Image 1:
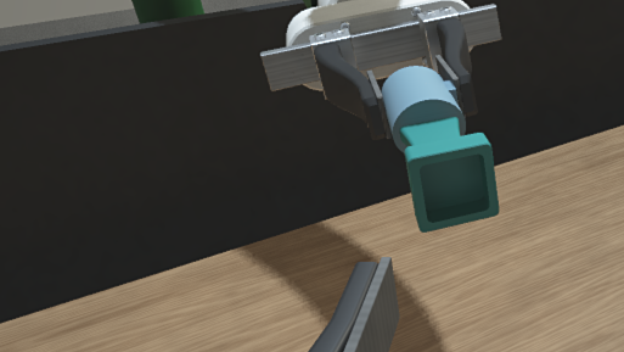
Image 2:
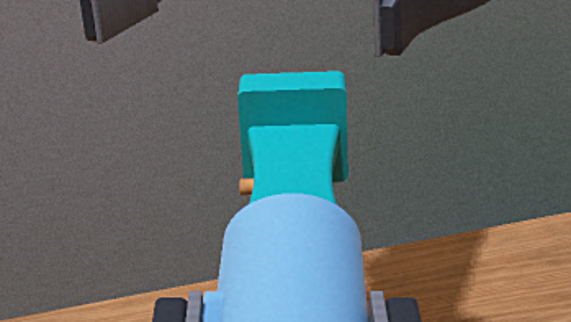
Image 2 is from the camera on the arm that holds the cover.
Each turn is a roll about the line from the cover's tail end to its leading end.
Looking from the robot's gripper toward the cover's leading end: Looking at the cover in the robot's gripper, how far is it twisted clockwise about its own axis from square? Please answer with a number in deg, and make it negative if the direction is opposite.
-3

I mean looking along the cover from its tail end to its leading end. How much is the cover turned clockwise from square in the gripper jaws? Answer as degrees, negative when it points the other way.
-3
